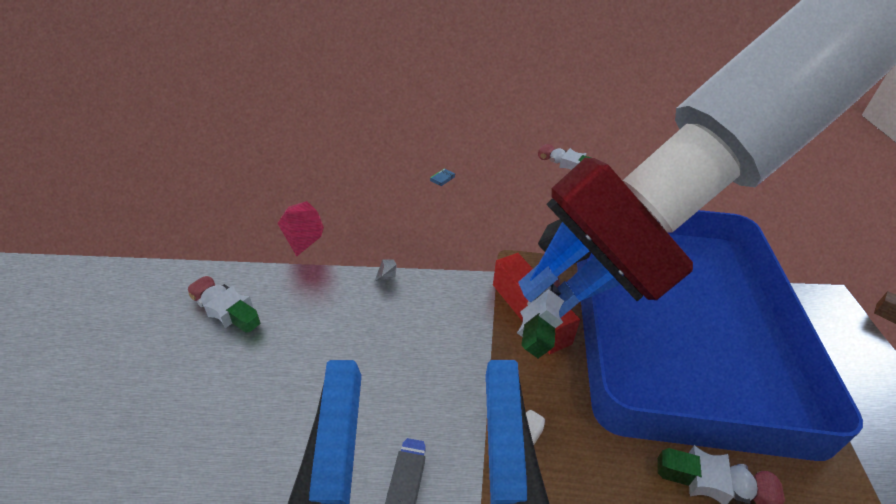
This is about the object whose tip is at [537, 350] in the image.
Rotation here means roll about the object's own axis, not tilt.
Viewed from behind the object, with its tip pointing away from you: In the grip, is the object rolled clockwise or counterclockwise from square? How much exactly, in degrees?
8° clockwise
